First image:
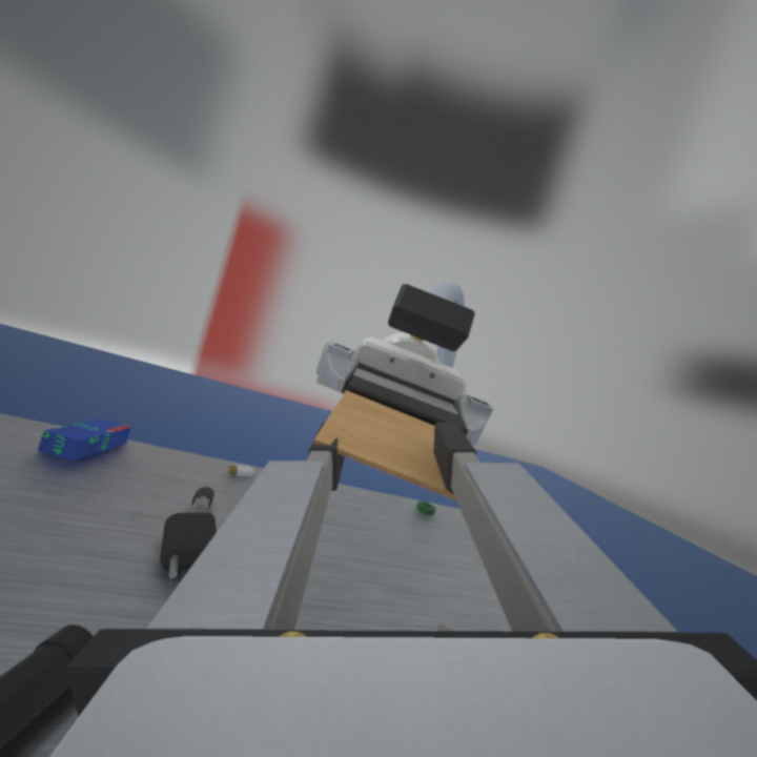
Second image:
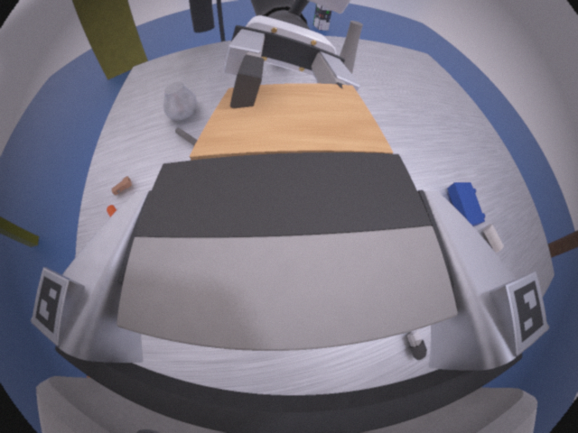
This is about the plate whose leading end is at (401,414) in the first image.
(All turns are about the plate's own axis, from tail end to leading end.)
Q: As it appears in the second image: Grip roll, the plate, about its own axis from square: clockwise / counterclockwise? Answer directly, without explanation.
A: Counterclockwise
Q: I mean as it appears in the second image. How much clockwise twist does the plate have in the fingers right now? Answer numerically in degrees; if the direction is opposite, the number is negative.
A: -21
